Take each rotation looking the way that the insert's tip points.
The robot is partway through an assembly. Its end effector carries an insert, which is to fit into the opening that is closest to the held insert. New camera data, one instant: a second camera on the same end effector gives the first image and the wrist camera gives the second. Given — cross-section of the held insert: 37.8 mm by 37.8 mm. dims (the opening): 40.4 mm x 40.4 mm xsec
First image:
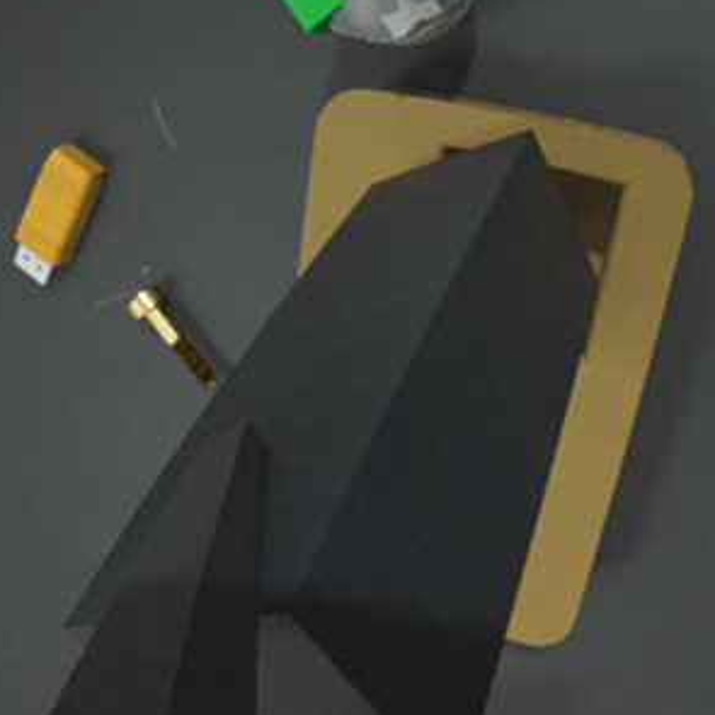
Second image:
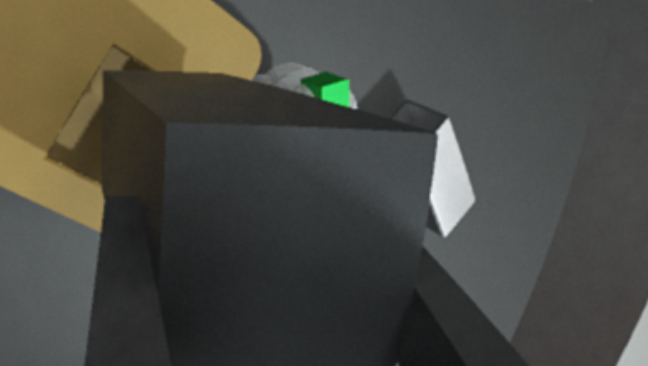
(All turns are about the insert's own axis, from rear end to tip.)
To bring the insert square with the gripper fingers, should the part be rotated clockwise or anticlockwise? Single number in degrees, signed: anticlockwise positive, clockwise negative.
0
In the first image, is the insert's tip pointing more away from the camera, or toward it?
Away
